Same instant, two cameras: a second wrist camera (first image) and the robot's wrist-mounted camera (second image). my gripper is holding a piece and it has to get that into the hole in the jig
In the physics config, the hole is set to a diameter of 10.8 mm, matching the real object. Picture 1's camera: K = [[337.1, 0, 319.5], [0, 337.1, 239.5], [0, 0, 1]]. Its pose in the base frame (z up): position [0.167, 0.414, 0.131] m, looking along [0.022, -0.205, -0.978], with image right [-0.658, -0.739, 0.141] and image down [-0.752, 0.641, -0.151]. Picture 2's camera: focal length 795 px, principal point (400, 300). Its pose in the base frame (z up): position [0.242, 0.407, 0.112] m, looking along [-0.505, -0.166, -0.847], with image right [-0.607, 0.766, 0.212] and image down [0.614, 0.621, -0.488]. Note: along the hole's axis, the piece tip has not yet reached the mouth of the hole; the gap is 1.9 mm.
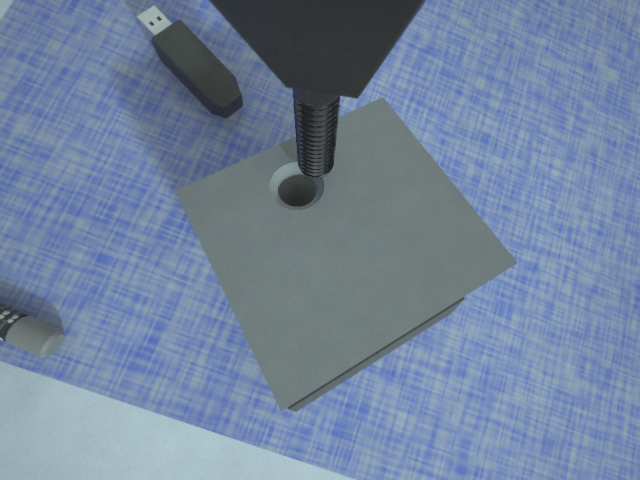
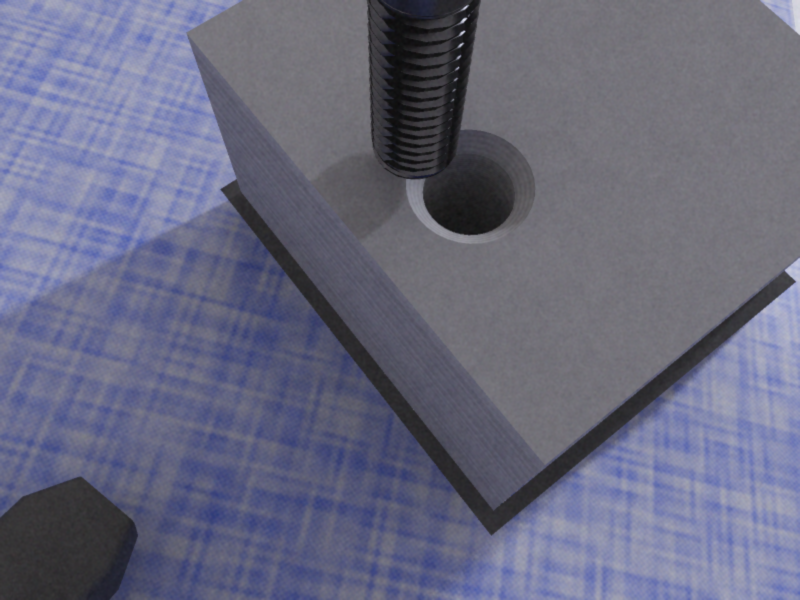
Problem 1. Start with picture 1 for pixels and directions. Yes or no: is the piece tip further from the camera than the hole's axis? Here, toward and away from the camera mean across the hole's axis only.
yes
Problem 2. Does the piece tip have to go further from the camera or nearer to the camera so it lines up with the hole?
nearer
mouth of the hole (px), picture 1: (297, 185)
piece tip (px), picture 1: (315, 163)
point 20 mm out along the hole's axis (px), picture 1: (292, 137)
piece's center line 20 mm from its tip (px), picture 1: (316, 110)
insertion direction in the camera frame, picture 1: [-0.02, 0.36, 0.93]
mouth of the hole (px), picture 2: (470, 184)
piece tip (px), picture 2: (414, 143)
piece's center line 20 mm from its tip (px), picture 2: (422, 23)
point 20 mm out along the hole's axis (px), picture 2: (493, 75)
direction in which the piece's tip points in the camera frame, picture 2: [-0.02, 0.36, 0.93]
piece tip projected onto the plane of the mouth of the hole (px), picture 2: (413, 152)
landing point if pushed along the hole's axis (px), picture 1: (315, 167)
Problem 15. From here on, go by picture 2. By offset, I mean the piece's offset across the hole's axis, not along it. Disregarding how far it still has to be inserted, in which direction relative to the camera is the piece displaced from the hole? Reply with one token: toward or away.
away
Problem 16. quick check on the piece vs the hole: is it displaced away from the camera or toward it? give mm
away from the camera, 3 mm
